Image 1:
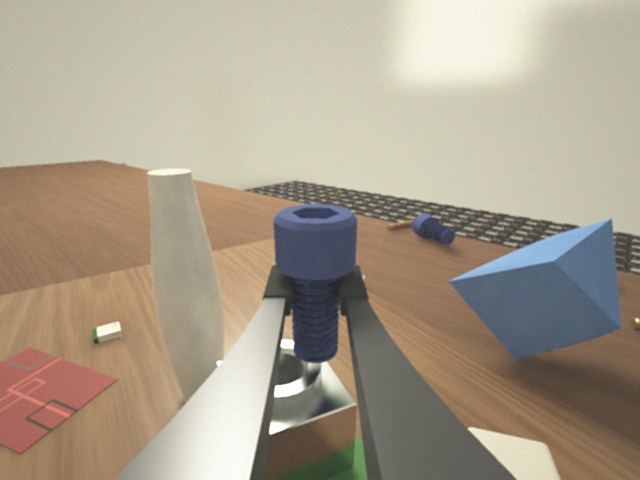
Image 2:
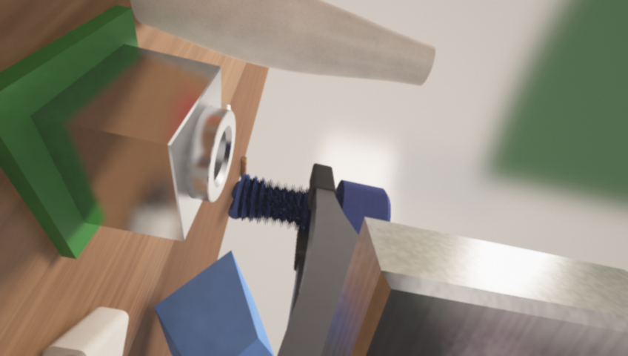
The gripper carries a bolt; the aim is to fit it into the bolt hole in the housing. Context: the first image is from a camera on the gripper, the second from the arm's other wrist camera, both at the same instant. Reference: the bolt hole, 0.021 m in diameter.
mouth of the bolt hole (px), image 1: (280, 365)
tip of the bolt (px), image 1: (315, 349)
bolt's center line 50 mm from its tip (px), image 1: (315, 239)
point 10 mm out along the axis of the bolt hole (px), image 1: (279, 346)
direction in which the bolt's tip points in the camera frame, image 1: [0.00, 0.93, 0.36]
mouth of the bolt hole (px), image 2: (223, 156)
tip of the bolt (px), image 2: (239, 195)
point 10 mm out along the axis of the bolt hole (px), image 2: (248, 161)
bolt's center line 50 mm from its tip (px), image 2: (355, 219)
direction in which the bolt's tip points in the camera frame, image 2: [-0.98, -0.20, -0.08]
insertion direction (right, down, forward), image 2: [-0.98, -0.20, -0.08]
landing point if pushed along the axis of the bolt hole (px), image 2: (218, 191)
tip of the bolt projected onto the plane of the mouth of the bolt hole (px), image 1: (315, 365)

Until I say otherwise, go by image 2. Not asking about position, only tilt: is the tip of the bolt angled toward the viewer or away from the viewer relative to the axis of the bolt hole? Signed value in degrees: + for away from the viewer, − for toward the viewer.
0

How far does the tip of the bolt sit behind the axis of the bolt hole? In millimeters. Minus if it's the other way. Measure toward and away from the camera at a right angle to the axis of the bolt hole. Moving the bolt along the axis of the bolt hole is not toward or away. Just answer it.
6

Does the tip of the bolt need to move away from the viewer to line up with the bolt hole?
no
